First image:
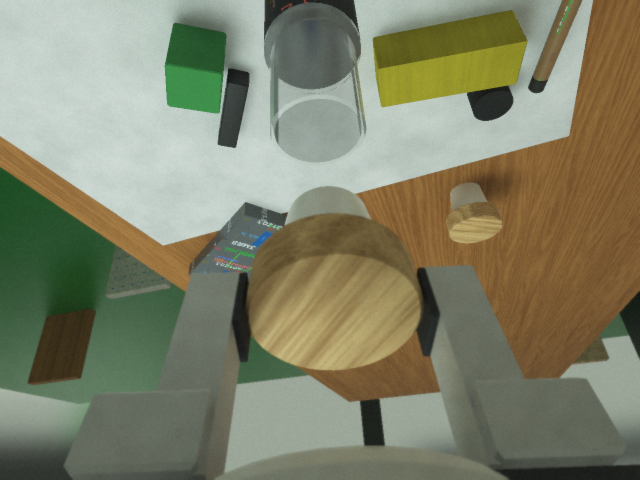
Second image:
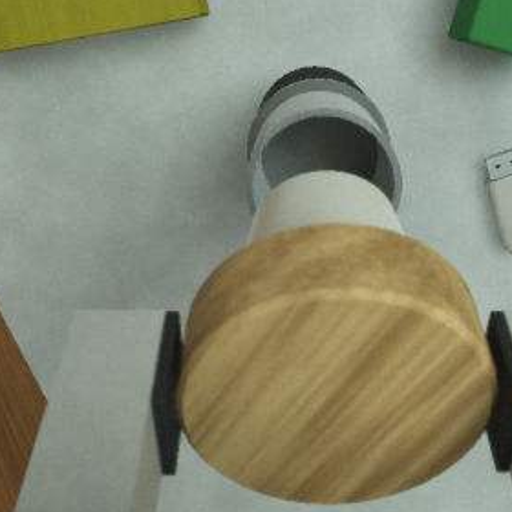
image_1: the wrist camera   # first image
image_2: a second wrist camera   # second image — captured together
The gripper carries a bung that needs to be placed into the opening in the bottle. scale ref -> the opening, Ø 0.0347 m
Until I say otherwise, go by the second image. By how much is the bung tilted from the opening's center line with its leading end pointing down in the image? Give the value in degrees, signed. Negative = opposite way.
-21
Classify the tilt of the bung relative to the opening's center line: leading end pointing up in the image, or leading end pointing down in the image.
up
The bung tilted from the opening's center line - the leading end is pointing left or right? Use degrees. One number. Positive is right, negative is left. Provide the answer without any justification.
-1
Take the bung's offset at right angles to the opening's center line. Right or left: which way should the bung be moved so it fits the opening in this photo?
right
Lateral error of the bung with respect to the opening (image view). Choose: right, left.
Left
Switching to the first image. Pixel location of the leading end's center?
(327, 220)
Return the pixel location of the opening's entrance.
(318, 133)
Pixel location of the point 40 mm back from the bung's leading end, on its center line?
(333, 306)
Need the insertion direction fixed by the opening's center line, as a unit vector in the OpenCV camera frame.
[-0.05, -0.86, 0.51]
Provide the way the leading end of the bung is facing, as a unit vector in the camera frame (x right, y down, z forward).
[-0.03, -0.62, 0.78]
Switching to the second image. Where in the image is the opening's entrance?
(323, 187)
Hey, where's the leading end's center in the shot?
(324, 232)
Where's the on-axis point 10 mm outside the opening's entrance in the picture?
(325, 196)
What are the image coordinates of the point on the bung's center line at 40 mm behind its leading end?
(335, 389)
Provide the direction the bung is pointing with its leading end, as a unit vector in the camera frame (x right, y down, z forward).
[-0.03, -0.62, 0.78]
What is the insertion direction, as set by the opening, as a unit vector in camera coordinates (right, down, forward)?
[-0.01, -0.29, 0.96]
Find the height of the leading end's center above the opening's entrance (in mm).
42 mm
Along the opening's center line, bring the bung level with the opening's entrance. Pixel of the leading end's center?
(319, 187)
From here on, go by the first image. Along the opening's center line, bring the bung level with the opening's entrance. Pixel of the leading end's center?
(321, 133)
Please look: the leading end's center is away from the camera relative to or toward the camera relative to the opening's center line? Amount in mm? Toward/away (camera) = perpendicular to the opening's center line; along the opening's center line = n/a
0 mm
